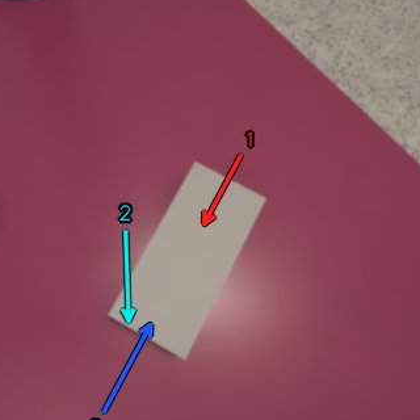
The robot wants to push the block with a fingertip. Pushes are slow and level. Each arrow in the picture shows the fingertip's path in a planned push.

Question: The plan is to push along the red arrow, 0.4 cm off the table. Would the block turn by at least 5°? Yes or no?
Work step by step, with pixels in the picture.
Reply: The push goes from (240, 155) to (204, 223).
In the picture, it goes mostly down.
The center of mass is at (187, 258).
The push's line passes through the center of mass.
Pushing down, through the center of mass, slides it with almost no turn.
Answer: No
